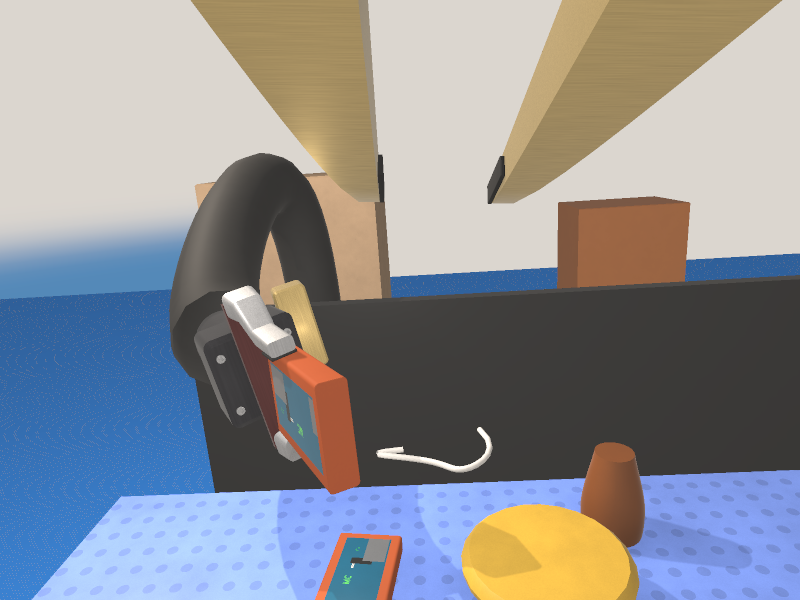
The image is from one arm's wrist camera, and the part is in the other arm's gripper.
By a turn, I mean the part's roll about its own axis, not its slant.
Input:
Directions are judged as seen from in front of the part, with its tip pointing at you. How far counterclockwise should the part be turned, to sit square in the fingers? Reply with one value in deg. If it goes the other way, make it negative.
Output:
10.4
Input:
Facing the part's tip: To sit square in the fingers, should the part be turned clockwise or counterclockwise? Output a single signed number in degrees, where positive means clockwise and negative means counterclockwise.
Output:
-10.4
